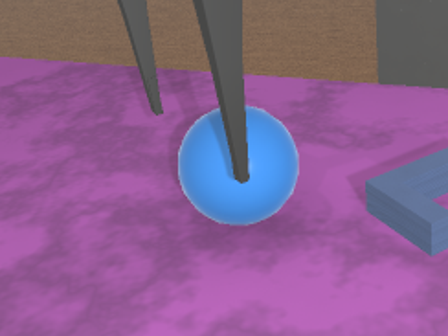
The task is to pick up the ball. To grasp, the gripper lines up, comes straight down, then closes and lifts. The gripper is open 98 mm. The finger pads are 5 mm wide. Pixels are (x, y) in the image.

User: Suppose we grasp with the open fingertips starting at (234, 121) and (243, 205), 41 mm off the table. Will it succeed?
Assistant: Yes.
